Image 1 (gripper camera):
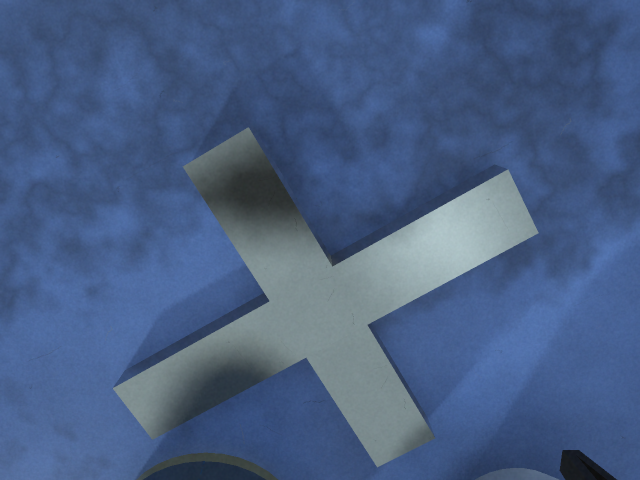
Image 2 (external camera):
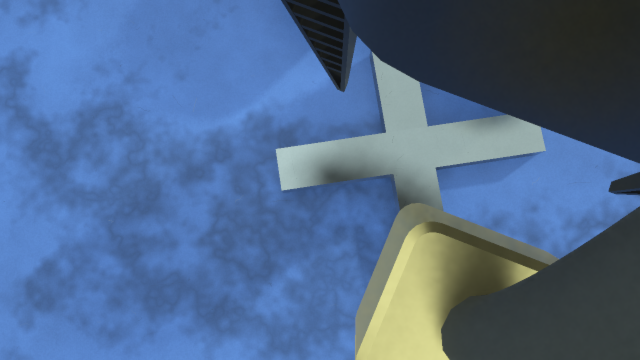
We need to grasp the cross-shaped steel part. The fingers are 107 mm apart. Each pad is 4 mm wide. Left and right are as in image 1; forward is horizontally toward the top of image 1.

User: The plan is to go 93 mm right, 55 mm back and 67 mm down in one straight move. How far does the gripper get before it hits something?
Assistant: All the way
